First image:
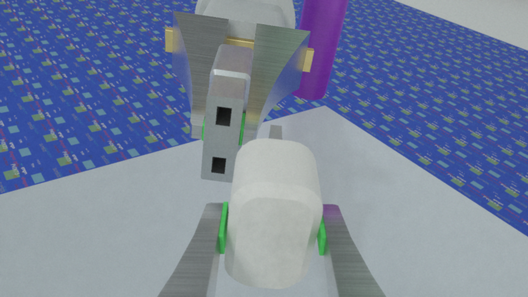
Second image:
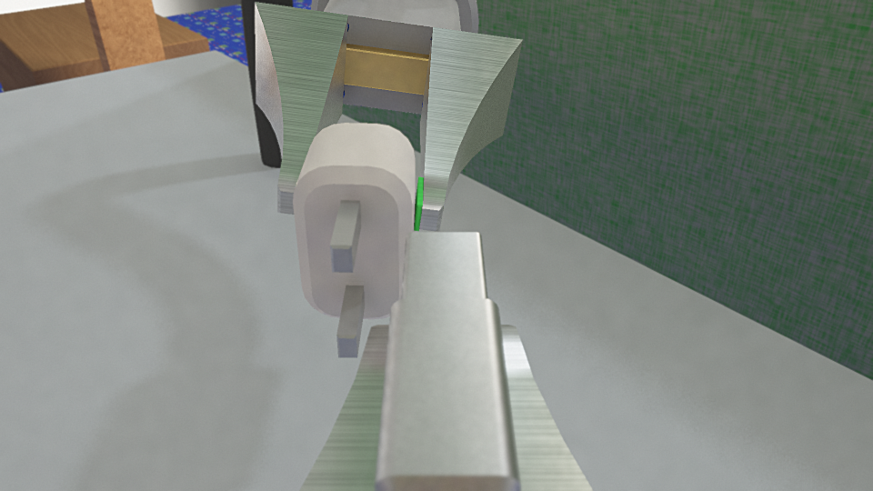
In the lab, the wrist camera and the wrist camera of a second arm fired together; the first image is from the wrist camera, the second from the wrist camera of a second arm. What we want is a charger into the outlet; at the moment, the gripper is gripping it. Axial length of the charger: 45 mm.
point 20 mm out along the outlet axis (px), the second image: (442, 256)
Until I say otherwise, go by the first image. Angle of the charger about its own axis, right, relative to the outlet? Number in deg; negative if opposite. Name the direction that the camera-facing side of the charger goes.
-2
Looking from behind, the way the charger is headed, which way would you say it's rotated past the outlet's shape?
Counterclockwise.
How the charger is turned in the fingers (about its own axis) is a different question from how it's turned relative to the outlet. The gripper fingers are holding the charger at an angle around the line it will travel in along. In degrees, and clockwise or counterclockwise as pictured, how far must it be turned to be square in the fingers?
6 degrees, counterclockwise
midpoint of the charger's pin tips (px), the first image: (271, 157)
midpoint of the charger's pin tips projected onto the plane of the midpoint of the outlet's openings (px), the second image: (341, 320)
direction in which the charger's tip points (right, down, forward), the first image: [0.02, -0.54, 0.84]
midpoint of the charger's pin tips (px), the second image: (344, 306)
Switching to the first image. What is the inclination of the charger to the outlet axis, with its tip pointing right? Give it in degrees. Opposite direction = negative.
0
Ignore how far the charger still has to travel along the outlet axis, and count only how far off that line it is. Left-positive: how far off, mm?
-19.4 mm
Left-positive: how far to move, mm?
19.4 mm
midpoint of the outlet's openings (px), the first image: (221, 141)
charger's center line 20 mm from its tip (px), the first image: (271, 190)
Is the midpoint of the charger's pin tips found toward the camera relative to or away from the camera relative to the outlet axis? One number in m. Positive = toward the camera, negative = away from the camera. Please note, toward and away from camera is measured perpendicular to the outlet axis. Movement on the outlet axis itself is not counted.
-0.0019
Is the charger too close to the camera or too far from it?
Too far
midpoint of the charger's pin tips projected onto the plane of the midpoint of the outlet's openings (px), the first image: (271, 151)
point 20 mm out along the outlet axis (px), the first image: (214, 173)
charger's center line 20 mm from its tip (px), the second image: (354, 249)
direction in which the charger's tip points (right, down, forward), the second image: [0.00, 0.55, -0.83]
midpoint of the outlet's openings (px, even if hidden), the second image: (443, 315)
